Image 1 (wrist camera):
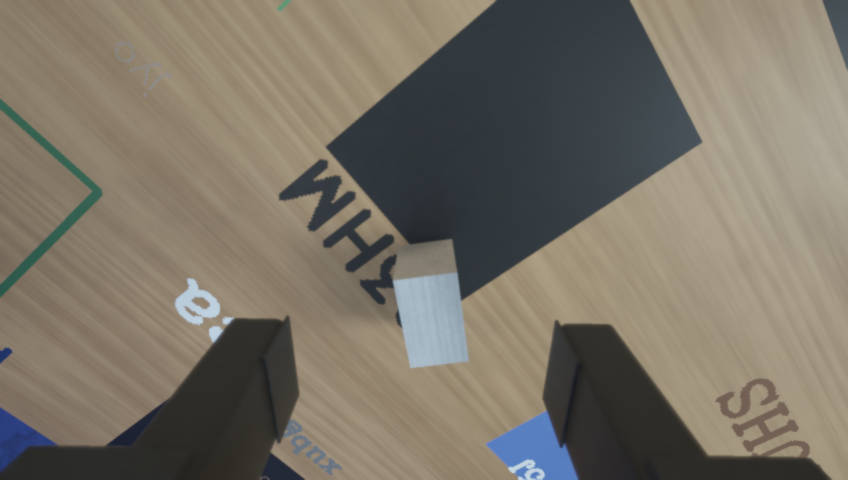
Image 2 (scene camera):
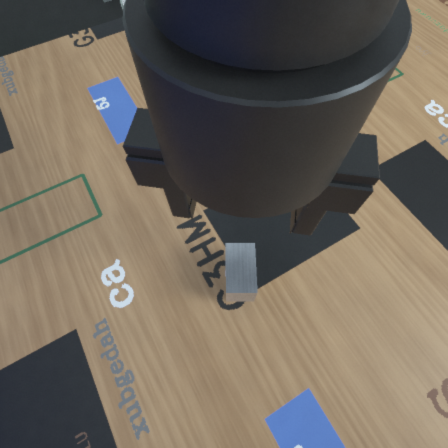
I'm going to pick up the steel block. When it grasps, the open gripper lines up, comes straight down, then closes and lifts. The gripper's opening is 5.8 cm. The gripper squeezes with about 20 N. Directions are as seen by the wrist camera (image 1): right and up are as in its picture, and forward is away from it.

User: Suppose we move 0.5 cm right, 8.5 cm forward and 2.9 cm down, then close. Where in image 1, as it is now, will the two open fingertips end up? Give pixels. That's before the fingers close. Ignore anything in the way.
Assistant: [368, 367] and [500, 369]

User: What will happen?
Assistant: The fingers miss it, and close on air.

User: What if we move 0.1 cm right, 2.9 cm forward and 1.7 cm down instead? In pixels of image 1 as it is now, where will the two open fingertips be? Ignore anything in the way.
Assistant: [327, 386] and [520, 389]

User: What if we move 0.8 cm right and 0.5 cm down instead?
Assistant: [330, 378] and [583, 382]

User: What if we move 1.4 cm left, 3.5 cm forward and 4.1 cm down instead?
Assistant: [286, 455] and [469, 458]

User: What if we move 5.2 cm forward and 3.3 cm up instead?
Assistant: [341, 222] and [503, 225]
